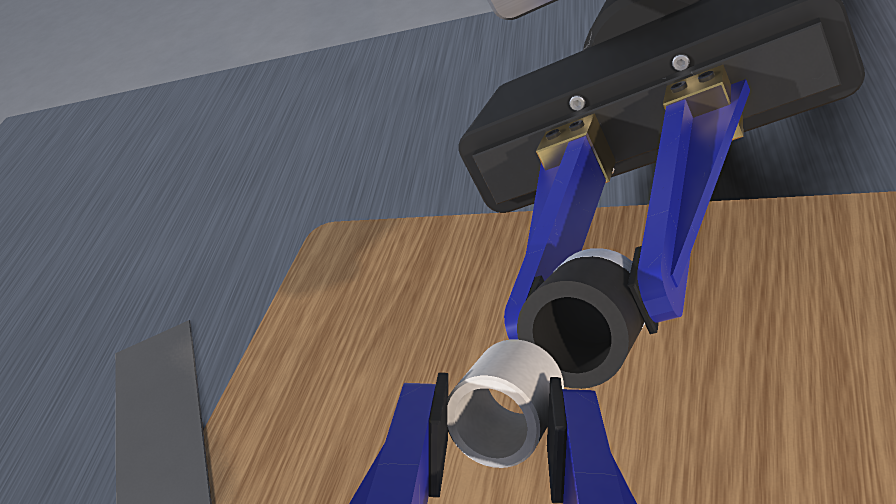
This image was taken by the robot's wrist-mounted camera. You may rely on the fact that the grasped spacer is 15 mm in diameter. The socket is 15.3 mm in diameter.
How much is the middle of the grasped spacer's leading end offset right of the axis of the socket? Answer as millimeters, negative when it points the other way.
-3

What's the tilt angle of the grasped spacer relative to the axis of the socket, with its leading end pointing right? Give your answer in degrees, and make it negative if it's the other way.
-2

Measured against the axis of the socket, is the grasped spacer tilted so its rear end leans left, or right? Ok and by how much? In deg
2° right

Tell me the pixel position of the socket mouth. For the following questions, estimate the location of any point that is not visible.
[571, 335]

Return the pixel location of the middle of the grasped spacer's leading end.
[519, 382]

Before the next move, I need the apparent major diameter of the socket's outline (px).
82

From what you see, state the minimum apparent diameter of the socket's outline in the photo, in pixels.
72

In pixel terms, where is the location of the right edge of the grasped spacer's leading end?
[563, 389]

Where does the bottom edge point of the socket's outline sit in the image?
[569, 372]

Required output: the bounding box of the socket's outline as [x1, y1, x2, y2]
[532, 297, 611, 373]

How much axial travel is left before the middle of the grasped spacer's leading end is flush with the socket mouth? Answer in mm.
23 mm

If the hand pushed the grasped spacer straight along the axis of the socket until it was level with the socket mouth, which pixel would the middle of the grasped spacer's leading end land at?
[558, 333]

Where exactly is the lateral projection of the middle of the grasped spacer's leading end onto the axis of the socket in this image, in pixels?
[534, 385]

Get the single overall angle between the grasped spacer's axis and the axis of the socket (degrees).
2
